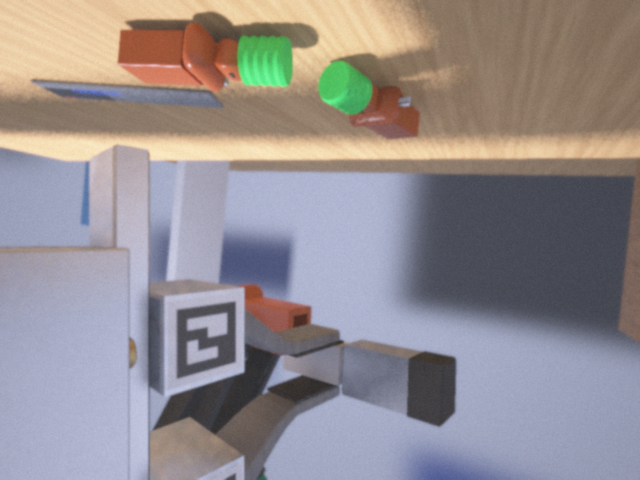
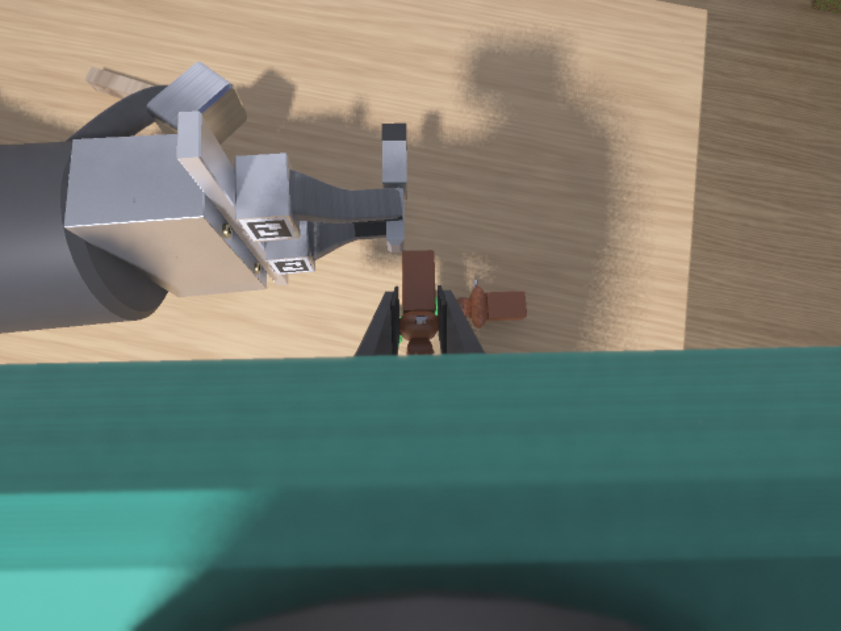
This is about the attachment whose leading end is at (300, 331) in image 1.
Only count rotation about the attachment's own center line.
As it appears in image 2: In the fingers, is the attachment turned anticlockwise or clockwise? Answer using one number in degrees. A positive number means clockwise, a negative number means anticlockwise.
+2.8
